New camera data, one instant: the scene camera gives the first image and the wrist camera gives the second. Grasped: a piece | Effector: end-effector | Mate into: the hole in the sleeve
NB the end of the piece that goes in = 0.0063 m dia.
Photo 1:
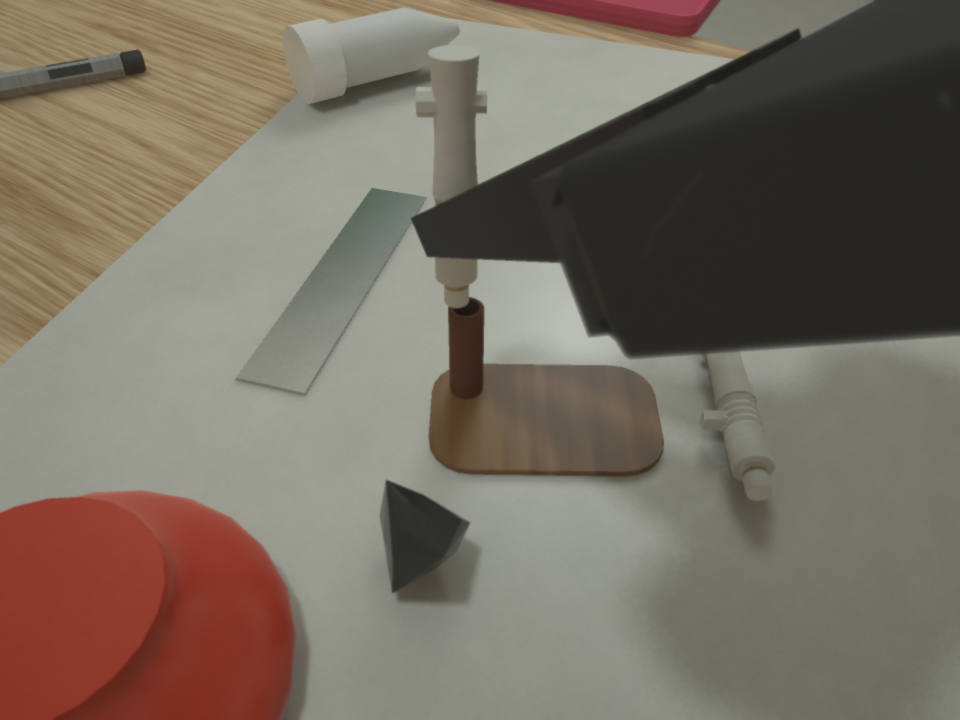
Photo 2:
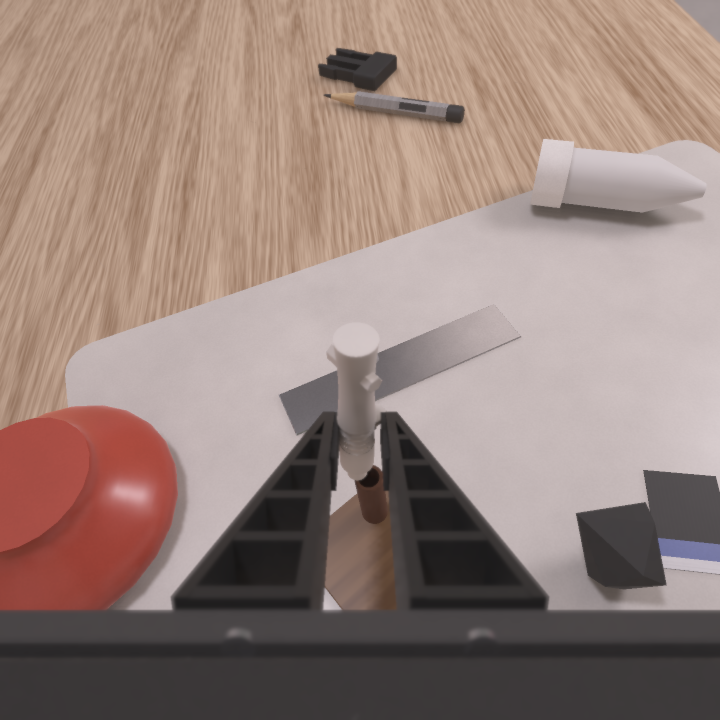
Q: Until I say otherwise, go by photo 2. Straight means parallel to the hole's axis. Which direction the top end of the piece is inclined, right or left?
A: It is inclined to the right.

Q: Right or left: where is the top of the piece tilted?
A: right

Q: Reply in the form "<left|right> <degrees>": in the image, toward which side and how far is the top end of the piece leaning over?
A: right 6

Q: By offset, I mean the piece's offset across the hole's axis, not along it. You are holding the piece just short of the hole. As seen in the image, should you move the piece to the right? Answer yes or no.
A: Yes

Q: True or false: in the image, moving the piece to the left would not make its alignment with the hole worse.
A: False

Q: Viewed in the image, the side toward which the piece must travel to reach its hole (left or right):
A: Right

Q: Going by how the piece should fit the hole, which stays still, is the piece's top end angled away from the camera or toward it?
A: The top end is angled 3 degrees away from the camera.

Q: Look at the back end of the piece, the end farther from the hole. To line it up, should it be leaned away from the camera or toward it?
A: Toward it

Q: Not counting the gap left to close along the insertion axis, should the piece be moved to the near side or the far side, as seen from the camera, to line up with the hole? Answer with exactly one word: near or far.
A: near

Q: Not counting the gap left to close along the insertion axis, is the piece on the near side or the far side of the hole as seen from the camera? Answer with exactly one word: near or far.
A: far
